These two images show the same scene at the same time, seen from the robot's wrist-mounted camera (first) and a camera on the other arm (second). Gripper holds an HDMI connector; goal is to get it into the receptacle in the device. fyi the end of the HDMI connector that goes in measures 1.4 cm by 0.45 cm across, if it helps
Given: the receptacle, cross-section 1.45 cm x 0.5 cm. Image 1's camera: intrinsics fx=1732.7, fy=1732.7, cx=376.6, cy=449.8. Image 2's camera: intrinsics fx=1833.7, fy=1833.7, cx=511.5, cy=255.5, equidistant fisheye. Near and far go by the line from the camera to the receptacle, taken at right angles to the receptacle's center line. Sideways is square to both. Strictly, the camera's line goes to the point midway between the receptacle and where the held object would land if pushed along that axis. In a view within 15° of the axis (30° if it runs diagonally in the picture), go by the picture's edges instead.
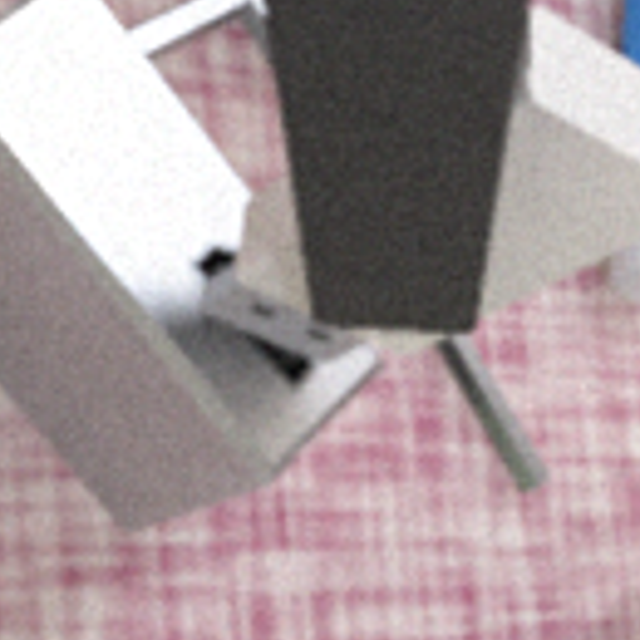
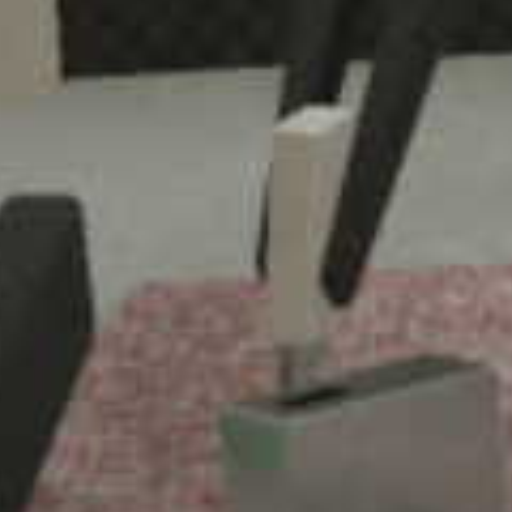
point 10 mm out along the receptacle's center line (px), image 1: (314, 282)
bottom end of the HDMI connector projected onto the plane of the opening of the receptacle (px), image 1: (247, 326)
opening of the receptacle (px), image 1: (259, 310)
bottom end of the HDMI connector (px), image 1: (265, 317)
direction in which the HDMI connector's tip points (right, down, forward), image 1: [-0.63, 0.28, 0.73]
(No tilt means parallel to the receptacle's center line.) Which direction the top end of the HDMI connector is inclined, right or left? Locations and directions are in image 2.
It is inclined to the right.
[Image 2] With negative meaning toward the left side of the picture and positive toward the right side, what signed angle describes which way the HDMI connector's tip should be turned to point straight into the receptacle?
+5.8°
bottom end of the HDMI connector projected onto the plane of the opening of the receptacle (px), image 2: (305, 396)
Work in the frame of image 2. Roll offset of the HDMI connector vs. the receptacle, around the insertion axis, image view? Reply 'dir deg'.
ccw 33.7
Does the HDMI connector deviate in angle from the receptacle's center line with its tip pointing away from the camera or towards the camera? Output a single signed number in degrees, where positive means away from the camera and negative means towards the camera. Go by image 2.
7.8
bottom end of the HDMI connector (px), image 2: (304, 376)
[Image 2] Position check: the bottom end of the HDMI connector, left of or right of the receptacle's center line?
left
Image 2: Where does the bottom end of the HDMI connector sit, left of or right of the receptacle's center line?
left
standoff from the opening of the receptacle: 3.4 mm
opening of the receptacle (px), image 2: (314, 397)
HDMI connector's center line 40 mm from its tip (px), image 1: (582, 132)
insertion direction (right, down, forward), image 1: [-0.53, 0.18, 0.83]
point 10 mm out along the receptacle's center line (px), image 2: (310, 340)
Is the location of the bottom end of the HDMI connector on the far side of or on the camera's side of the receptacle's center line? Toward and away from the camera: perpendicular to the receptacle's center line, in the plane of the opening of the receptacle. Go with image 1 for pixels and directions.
camera's side
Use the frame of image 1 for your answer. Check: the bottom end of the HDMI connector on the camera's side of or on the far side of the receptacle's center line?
camera's side
